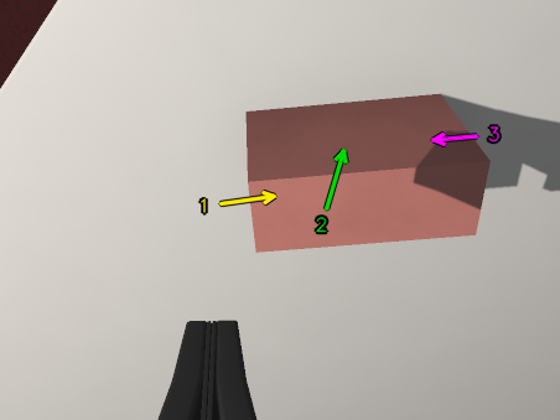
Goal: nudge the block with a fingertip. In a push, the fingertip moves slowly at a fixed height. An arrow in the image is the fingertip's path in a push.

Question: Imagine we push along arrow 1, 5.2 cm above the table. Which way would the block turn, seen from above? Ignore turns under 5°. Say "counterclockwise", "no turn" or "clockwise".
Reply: no turn
